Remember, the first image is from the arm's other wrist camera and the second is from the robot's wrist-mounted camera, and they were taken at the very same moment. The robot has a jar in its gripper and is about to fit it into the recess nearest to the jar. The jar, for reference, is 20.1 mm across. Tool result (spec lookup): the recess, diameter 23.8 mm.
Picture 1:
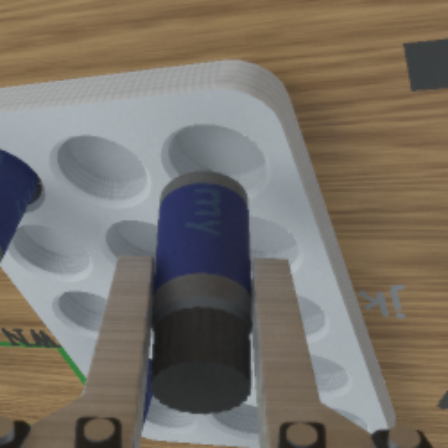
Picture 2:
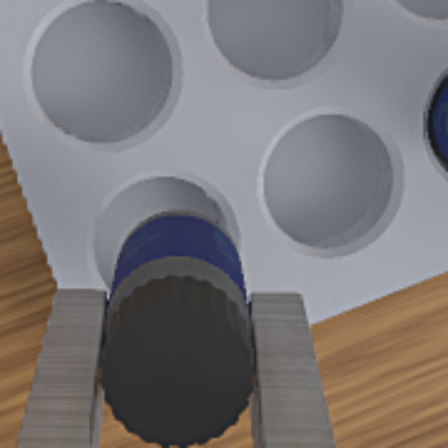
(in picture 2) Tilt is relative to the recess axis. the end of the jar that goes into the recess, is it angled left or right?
right
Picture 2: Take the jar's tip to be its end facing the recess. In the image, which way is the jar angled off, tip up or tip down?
Tip up
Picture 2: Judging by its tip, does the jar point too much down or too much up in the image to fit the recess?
up
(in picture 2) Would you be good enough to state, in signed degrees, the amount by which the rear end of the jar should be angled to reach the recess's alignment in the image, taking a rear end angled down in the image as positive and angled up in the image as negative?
-3°
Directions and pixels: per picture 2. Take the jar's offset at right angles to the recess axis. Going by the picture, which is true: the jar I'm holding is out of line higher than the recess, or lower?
lower
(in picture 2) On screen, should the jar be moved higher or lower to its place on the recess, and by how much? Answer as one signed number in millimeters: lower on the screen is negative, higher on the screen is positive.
+1.2 mm
